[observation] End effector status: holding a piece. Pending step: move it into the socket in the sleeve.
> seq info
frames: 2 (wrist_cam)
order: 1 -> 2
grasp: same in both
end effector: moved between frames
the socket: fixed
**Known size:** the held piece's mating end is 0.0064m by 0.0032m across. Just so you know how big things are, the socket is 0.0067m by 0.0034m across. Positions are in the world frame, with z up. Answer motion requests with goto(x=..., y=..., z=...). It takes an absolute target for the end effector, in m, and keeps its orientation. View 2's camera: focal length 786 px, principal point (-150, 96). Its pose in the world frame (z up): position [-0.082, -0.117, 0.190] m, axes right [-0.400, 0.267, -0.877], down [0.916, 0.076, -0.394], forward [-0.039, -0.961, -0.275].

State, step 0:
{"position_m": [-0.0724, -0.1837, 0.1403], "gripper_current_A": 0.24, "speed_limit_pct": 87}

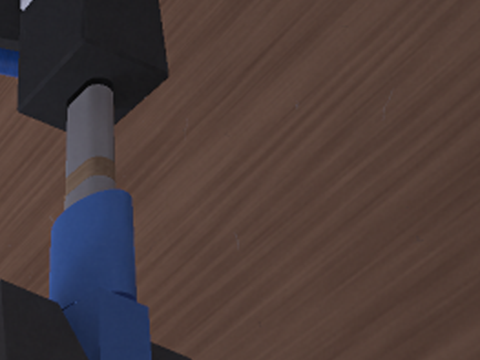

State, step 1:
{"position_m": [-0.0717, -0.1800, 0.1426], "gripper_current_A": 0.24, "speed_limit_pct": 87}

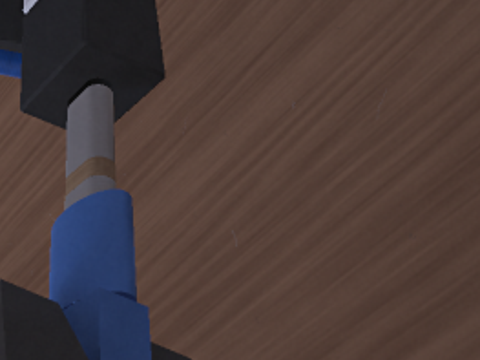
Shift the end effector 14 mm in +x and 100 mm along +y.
goto(x=-0.0577, y=-0.0800, z=0.1426)

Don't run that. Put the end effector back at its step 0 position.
goto(x=-0.0724, y=-0.1837, z=0.1403)

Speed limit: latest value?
87%
